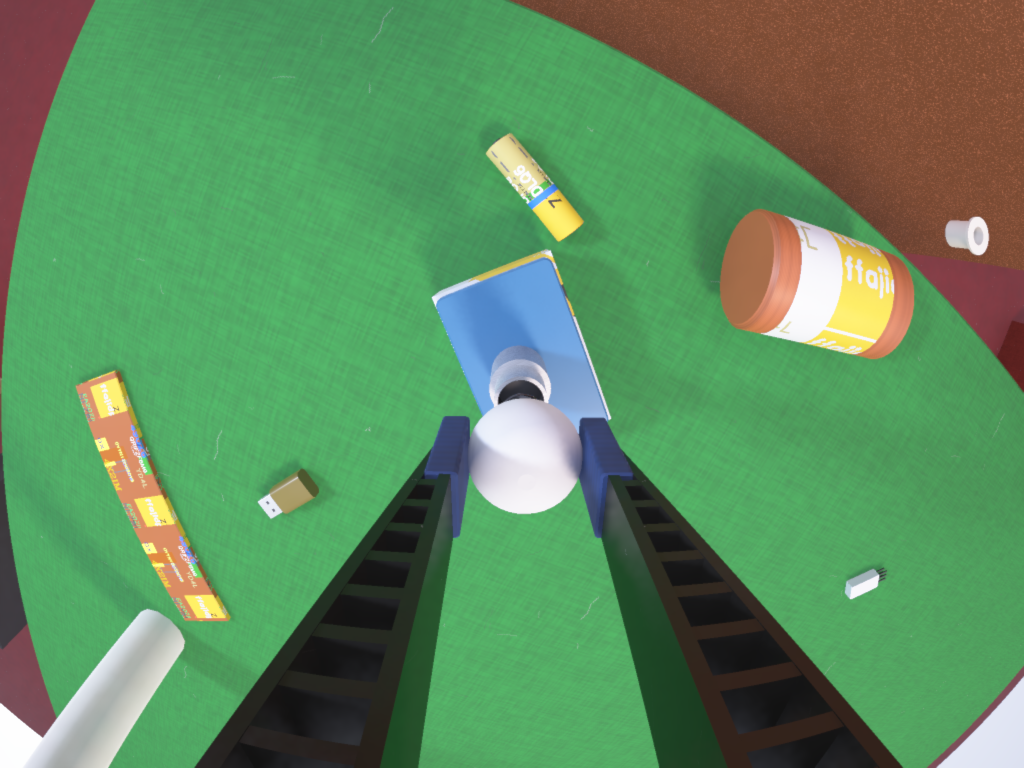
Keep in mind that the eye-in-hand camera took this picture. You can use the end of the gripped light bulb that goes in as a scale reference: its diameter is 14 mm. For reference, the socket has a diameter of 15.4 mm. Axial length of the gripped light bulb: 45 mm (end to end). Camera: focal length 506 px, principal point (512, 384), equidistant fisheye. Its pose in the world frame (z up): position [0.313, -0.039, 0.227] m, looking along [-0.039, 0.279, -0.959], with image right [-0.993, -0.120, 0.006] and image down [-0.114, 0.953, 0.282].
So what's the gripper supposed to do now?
It's lined up and straight, so slide it straight in.
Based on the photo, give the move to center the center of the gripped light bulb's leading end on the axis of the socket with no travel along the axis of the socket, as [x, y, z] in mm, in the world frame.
[0.0, 0.0, 0.0]
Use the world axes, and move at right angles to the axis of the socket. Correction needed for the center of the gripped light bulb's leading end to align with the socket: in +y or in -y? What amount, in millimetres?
0 mm
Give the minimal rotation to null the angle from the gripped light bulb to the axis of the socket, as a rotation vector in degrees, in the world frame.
[0, 0, 0]
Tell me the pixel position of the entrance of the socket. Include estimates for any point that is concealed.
(521, 402)
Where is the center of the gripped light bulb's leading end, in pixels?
(521, 413)
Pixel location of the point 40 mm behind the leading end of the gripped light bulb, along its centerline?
(526, 471)
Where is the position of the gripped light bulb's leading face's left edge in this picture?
(500, 415)
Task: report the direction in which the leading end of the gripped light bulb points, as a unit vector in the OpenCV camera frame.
[-0.01, -0.28, 0.96]
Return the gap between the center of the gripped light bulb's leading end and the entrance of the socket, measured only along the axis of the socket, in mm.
11 mm
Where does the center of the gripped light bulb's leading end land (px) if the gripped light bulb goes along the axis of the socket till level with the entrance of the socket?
(521, 402)
